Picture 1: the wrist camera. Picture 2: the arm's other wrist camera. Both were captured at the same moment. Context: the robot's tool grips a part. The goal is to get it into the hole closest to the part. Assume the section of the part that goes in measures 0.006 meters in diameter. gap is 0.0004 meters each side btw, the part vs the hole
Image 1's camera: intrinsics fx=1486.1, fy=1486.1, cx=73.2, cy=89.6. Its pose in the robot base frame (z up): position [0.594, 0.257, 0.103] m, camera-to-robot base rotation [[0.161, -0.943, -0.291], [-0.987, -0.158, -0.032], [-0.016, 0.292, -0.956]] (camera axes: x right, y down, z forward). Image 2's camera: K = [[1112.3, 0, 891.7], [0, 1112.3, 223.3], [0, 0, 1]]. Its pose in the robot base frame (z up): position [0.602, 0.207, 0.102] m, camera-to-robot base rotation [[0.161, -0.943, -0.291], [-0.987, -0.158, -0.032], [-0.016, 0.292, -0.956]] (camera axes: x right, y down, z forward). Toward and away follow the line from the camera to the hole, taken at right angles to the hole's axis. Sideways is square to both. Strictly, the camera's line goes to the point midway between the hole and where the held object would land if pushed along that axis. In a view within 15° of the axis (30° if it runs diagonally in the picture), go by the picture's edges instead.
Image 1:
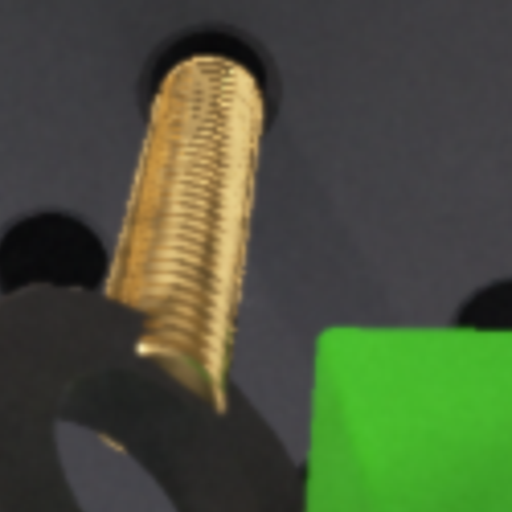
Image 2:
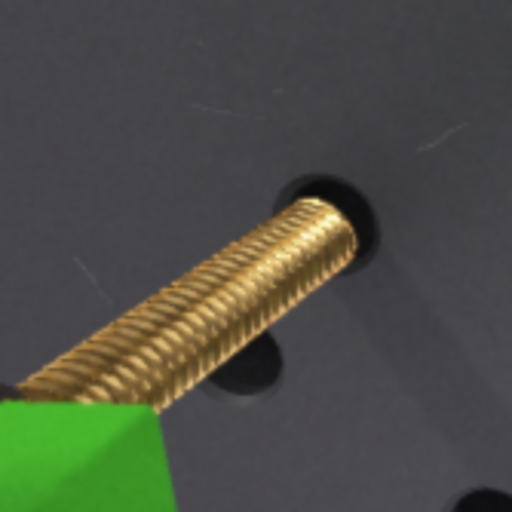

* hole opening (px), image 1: [209, 92]
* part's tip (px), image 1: [210, 101]
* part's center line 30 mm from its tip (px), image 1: [143, 448]
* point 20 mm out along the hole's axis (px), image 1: [241, 225]
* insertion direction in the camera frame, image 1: [0.02, -0.29, 0.96]
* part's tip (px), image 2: [322, 232]
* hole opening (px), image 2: [326, 225]
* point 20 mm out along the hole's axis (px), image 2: [156, 325]
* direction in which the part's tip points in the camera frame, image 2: [0.17, -0.44, 0.88]
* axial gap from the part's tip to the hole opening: 0.0008 m
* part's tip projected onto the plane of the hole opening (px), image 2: [327, 229]
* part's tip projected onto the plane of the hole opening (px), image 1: [209, 97]

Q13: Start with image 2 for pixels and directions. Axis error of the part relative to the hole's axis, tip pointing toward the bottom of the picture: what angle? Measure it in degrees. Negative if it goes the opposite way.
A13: -4

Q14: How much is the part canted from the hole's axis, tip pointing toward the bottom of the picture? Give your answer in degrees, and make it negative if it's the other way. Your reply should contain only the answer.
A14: -4

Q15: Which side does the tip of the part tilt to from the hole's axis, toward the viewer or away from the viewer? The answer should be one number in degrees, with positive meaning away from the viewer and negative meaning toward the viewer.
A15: -12

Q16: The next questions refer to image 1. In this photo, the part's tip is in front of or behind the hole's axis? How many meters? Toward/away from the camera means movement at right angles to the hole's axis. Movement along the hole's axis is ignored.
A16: behind, 0.0003 m
